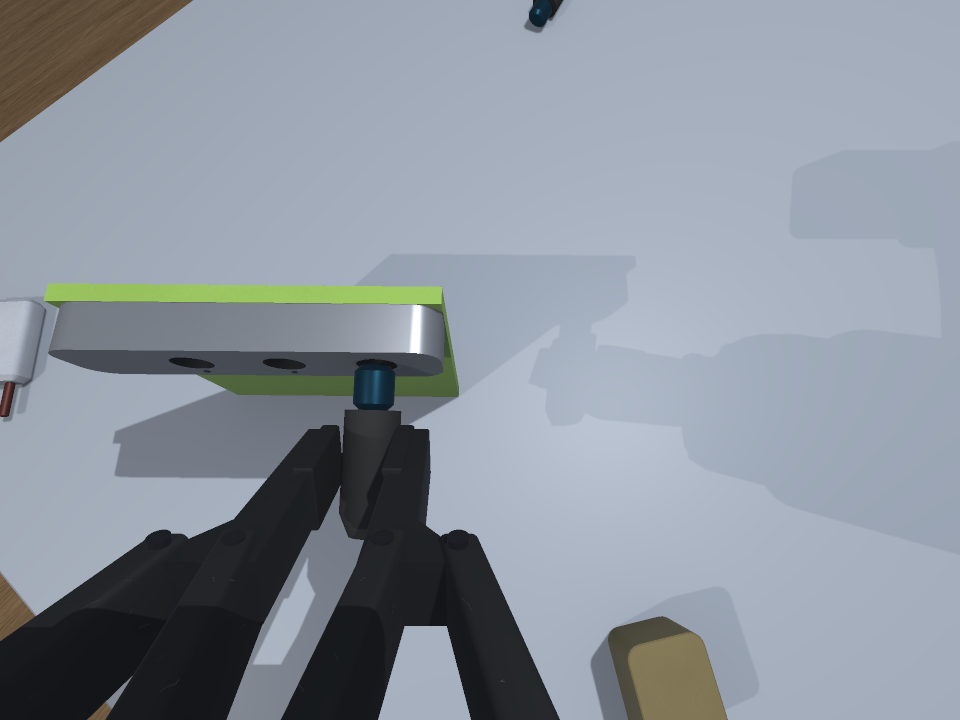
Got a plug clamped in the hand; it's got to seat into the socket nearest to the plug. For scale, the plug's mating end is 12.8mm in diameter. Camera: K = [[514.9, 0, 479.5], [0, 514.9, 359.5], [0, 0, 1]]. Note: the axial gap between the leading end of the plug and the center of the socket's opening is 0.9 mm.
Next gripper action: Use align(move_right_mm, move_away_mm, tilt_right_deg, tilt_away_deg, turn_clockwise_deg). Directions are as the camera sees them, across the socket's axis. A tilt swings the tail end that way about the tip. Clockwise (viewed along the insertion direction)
align(0.5, 1.9, -1, -10, 0)

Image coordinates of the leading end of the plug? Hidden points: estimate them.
(375, 366)

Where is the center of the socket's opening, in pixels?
(377, 364)

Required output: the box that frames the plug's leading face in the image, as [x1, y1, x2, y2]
[361, 364, 389, 367]

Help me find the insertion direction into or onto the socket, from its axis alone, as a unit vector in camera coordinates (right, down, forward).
[0.01, -0.96, 0.28]

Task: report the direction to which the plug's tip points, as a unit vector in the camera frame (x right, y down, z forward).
[0.03, -0.99, 0.11]

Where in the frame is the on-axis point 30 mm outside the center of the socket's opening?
(370, 459)

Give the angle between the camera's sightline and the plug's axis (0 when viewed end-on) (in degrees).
85

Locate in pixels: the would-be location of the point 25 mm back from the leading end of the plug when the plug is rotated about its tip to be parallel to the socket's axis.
(369, 445)

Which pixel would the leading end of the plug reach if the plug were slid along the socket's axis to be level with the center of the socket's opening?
(375, 363)

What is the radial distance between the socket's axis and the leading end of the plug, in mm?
2.0
